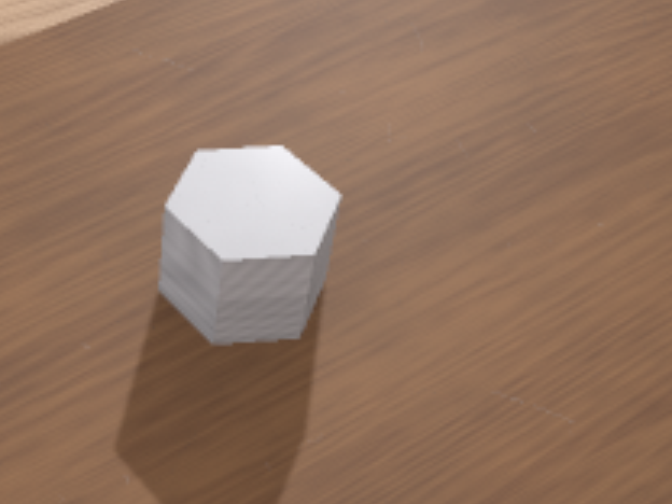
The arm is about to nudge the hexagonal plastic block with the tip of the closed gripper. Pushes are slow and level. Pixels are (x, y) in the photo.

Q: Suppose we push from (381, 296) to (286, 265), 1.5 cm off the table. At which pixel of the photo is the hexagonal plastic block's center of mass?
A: (247, 243)

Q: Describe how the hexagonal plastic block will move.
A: It slides along with almost no turn.
